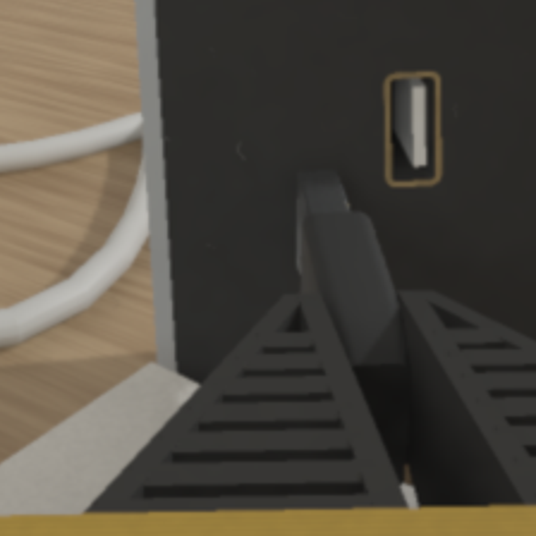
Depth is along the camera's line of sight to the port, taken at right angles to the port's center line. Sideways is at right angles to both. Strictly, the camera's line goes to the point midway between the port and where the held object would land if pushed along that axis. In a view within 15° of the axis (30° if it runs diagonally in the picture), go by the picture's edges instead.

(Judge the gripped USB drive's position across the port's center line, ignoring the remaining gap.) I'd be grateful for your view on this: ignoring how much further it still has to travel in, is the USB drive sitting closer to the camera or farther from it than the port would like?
farther
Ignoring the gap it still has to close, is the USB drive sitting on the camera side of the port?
No
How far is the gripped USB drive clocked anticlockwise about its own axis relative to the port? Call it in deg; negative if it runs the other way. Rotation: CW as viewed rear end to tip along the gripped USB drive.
-2
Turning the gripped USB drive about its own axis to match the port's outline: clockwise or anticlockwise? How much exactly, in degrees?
anticlockwise, 2 deg
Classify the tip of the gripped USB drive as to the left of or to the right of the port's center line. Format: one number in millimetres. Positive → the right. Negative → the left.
-13.9
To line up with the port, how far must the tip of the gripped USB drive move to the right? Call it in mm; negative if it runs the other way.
+13.9
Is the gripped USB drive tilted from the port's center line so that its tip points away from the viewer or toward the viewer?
toward
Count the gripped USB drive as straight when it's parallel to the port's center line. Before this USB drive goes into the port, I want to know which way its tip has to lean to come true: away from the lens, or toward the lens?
Away from the lens
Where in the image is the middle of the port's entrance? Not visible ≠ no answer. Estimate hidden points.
x=412, y=129
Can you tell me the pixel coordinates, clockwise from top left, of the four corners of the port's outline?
x=389, y=78, x=435, y=76, x=435, y=179, x=391, y=182
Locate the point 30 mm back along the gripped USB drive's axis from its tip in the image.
x=366, y=397
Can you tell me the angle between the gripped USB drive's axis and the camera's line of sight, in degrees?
34 deg
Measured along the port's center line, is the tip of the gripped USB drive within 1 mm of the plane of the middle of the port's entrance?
yes
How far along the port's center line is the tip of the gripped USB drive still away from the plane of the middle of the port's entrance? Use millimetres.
0.8 mm
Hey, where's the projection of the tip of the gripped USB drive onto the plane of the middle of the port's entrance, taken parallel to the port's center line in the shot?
x=315, y=211
